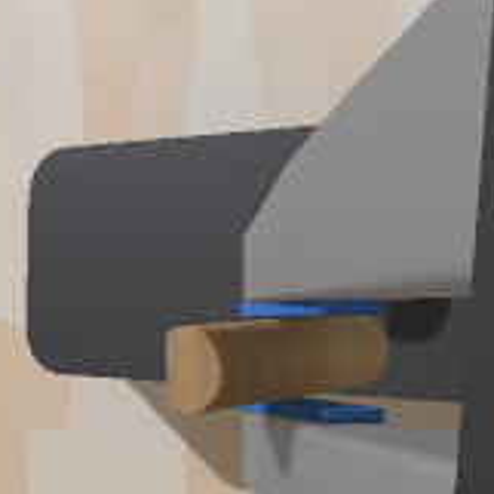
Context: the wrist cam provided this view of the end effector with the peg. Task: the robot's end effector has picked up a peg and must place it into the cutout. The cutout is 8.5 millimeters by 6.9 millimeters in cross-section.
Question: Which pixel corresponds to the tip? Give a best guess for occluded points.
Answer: x=354, y=349
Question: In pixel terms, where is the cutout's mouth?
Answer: x=410, y=305
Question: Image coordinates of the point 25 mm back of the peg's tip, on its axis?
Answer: x=199, y=369
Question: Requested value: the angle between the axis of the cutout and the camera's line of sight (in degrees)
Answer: 27°
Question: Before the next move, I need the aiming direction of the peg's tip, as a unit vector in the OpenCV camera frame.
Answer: [0.70, -0.06, 0.71]
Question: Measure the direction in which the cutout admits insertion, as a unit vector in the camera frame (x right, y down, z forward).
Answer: [0.68, 0.00, 0.73]
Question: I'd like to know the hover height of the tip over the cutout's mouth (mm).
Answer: 14 mm
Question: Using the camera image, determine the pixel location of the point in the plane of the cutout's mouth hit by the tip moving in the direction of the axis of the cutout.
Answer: x=419, y=347
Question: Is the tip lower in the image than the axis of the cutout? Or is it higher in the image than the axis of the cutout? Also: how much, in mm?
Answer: lower, 4 mm
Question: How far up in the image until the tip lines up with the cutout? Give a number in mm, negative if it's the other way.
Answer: 4
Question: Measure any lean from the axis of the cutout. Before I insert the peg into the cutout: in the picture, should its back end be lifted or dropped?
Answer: Lifted
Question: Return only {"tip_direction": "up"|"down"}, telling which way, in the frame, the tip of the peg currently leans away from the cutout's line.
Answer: {"tip_direction": "up"}
